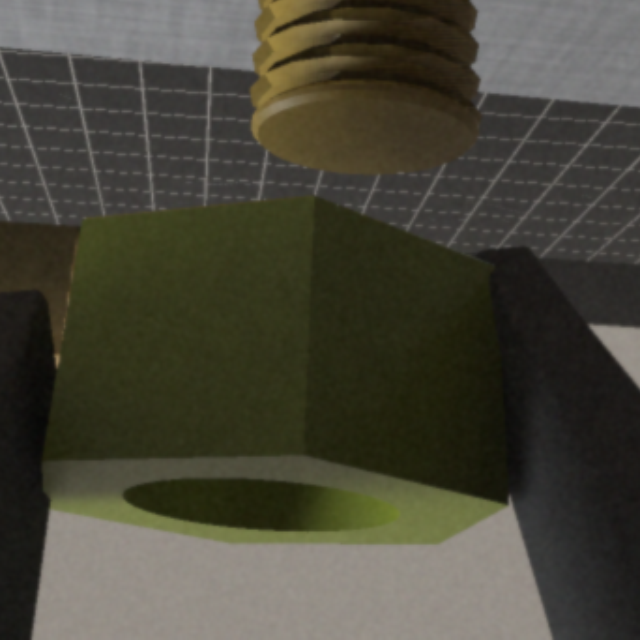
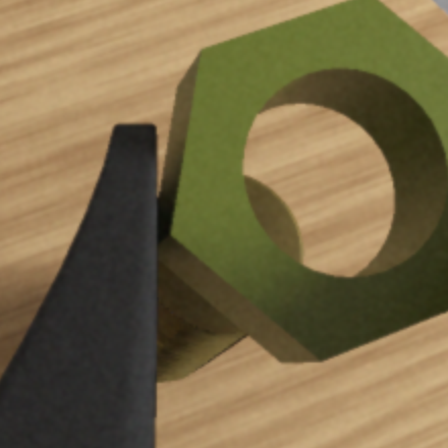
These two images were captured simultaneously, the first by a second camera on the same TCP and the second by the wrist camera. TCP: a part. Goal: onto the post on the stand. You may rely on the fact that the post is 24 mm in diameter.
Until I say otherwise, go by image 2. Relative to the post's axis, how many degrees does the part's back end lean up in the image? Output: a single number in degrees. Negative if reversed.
-5
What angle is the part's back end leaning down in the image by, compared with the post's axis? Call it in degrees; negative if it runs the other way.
5
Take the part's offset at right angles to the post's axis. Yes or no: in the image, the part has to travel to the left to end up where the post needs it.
Yes
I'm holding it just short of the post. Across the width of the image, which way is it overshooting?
To the right.
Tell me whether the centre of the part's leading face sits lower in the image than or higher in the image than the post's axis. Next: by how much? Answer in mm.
higher, 4.9 mm
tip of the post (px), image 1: (364, 139)
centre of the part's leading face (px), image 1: (274, 280)
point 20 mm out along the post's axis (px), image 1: (361, 345)
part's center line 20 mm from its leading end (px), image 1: (260, 502)
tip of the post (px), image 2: (225, 249)
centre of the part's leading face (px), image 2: (304, 194)
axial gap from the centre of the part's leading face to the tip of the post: 13.3 mm
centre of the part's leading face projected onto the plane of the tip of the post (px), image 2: (282, 216)
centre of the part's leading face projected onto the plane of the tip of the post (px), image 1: (281, 152)
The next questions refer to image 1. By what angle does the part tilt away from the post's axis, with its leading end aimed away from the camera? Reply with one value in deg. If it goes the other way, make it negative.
5
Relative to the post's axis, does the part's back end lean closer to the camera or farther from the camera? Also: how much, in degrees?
closer, 5°
